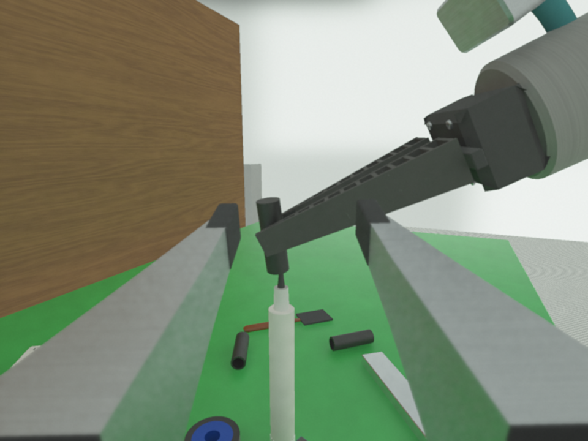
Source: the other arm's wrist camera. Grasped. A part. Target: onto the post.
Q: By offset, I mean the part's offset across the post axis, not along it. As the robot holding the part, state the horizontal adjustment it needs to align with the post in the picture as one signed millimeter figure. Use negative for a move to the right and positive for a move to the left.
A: -1.9 mm
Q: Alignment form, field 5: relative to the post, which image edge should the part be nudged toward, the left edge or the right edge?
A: Right edge
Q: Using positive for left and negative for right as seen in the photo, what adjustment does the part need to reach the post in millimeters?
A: -1.9 mm
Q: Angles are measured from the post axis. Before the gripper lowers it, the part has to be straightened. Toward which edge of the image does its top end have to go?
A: Right
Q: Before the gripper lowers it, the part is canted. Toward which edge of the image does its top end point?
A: Left
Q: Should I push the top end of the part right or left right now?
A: Right
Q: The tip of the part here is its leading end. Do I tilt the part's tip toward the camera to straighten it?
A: Yes.
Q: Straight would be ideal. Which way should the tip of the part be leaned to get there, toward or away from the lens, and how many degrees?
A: Toward the lens, 6.1°
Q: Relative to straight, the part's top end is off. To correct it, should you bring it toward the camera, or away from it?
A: away
